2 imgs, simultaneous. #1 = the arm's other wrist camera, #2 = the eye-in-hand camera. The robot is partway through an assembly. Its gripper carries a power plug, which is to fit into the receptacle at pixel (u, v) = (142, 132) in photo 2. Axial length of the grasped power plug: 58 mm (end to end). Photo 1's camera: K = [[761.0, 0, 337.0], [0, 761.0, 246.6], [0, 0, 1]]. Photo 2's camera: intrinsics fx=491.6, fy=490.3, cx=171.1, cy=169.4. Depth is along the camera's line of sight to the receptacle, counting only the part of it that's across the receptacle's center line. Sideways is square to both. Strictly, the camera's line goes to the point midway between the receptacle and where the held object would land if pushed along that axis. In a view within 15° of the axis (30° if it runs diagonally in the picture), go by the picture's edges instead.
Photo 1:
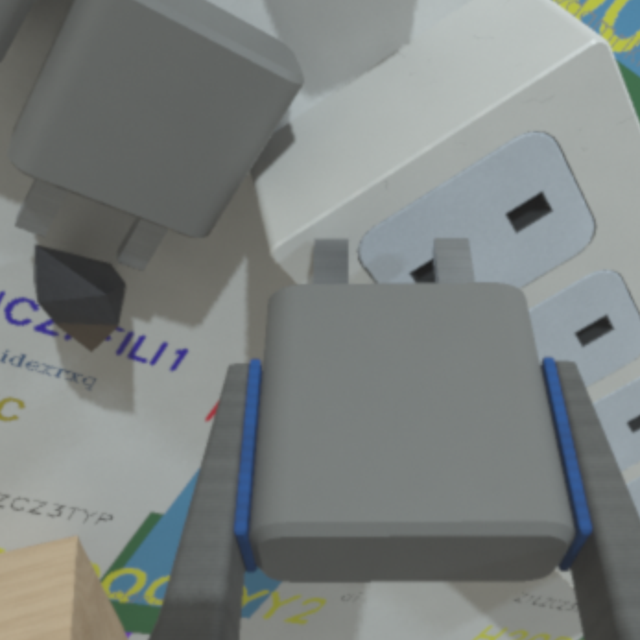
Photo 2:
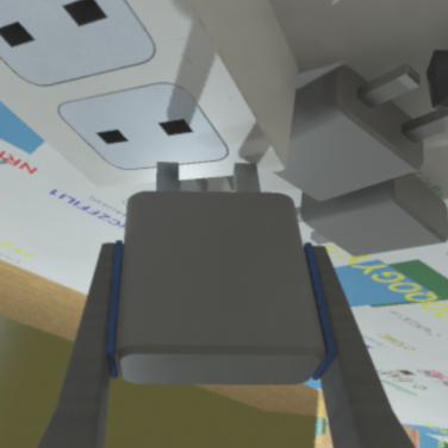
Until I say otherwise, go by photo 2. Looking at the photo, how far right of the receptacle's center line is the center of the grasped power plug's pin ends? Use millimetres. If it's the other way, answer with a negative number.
+20
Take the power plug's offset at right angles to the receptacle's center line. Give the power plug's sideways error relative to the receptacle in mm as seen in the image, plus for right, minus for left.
+20 mm
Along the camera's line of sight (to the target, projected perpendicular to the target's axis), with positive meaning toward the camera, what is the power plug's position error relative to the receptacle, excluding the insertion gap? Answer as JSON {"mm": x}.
{"mm": -3}
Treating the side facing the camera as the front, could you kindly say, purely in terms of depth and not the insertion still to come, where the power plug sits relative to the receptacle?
Behind it
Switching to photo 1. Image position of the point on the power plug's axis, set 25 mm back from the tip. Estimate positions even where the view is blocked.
[397, 356]
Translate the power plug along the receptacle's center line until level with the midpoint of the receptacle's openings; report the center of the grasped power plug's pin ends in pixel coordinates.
[385, 233]
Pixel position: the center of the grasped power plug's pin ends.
[390, 243]
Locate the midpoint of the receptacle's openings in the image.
[480, 242]
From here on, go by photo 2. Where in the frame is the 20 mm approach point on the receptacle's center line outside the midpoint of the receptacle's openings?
[123, 192]
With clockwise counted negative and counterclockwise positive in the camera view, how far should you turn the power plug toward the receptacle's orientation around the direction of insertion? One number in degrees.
+29.1°
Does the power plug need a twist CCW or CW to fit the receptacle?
It needs a 29.1° twist CCW.
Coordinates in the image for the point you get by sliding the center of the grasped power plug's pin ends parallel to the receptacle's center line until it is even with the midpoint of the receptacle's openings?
[208, 156]
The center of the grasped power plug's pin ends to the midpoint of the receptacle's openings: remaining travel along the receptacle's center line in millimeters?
3 mm
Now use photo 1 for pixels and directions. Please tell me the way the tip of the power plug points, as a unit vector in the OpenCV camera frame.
[0.00, -0.74, 0.67]
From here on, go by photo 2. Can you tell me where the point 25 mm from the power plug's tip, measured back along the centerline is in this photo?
[210, 238]
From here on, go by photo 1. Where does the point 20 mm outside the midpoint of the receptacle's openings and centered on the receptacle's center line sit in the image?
[521, 306]
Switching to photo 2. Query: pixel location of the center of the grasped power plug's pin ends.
[206, 166]
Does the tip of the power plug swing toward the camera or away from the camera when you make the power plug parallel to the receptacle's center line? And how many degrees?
toward, 13.2°
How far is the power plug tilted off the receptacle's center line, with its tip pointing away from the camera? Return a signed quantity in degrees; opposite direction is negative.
+13.2
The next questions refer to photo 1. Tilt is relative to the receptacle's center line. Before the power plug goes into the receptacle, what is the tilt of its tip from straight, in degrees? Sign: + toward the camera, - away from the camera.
+5.1°
